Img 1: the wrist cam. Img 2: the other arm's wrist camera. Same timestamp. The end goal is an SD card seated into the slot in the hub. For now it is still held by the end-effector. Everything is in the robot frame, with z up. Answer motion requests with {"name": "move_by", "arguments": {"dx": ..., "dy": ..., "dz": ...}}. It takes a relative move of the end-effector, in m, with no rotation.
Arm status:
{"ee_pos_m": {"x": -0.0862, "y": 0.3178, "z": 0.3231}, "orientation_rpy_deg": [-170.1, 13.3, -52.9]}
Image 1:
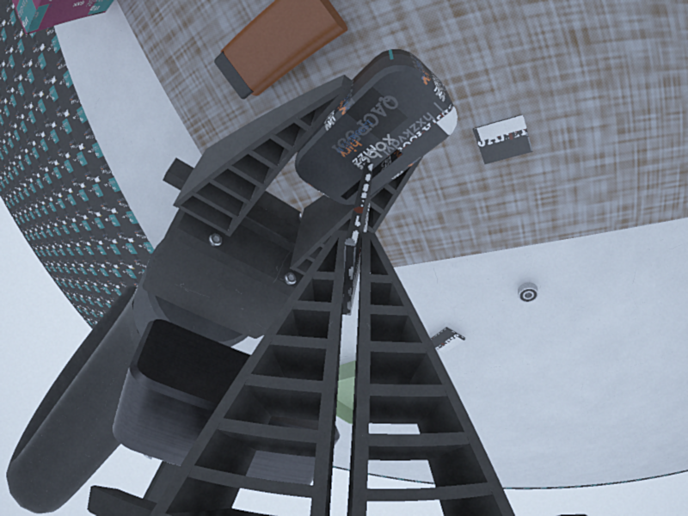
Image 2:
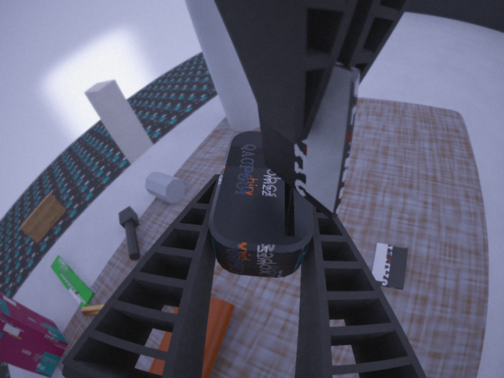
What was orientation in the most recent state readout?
[-170.1, 13.3, -52.9]
